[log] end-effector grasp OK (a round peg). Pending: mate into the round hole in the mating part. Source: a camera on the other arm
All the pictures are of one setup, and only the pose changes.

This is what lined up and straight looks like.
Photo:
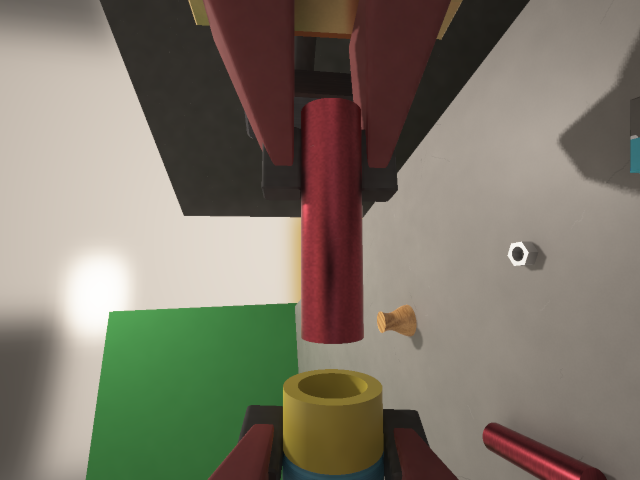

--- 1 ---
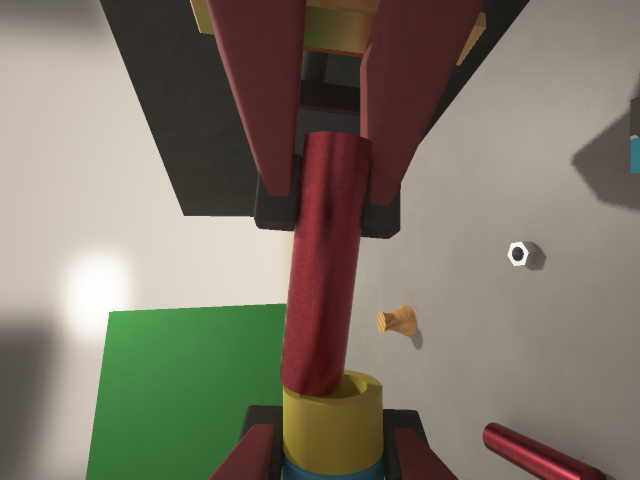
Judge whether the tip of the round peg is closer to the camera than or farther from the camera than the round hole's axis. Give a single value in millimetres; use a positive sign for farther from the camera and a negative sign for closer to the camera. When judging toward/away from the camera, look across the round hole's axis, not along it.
-0.5

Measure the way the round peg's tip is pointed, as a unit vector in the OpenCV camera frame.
[-0.11, 0.99, 0.08]

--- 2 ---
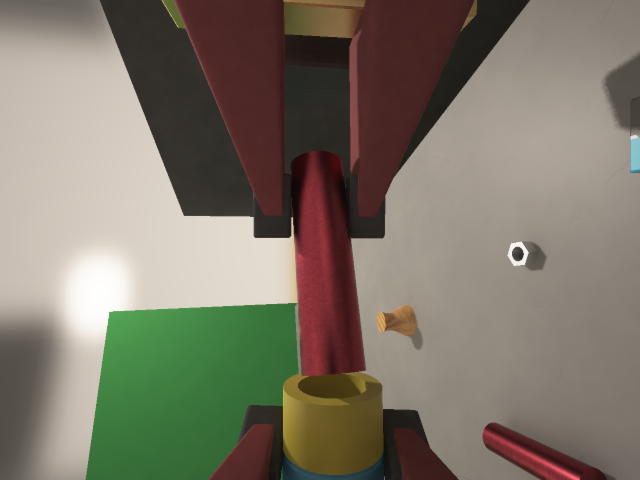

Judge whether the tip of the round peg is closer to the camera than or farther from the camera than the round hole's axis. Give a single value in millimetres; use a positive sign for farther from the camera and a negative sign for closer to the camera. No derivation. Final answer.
-2.2

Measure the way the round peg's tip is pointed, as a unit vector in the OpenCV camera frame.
[0.08, 0.94, -0.33]

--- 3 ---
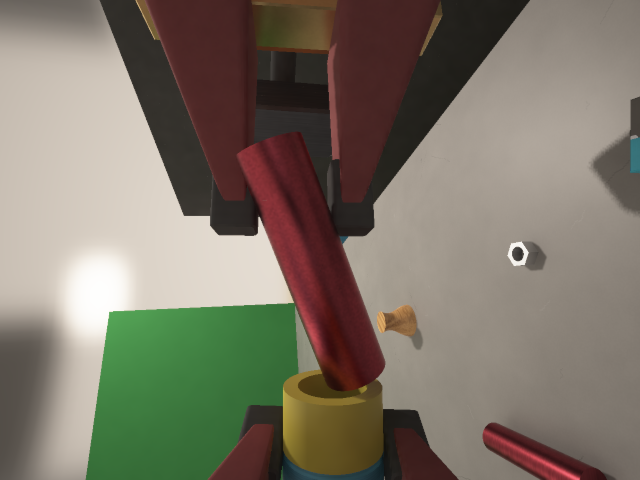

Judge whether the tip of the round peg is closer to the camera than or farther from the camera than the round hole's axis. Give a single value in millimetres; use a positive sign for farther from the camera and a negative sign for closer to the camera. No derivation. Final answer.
0.6

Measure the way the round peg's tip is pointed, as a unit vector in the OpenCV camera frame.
[0.35, 0.93, 0.13]

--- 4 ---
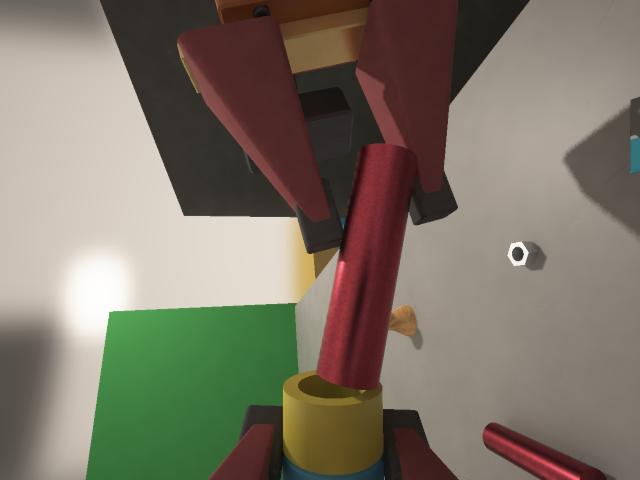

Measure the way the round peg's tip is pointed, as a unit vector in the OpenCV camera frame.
[-0.20, 0.97, -0.11]

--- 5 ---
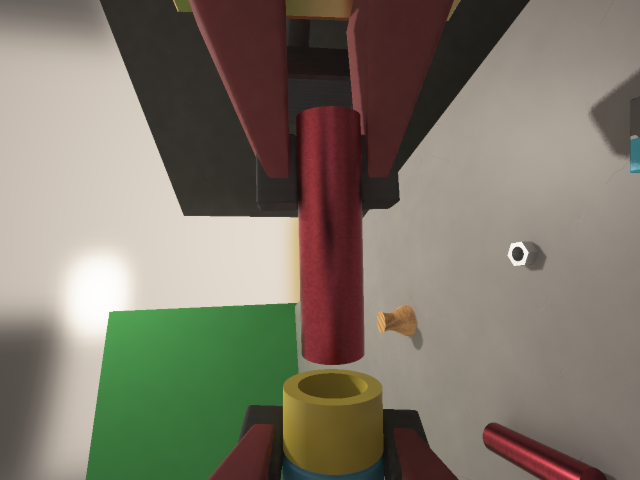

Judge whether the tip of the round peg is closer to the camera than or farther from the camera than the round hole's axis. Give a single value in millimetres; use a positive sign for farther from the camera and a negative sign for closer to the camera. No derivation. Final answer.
0.1

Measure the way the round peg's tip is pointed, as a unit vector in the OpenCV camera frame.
[0.02, 1.00, 0.03]

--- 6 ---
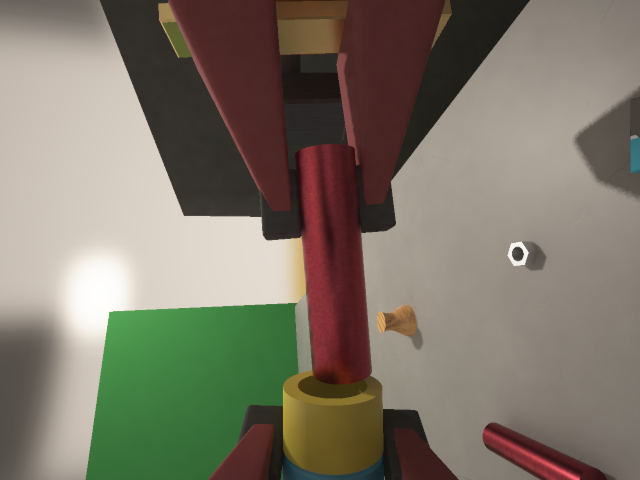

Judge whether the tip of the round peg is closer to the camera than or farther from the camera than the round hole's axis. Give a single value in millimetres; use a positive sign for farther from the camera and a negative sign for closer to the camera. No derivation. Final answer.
5.9

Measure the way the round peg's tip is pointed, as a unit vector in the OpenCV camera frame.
[0.08, 1.00, 0.01]
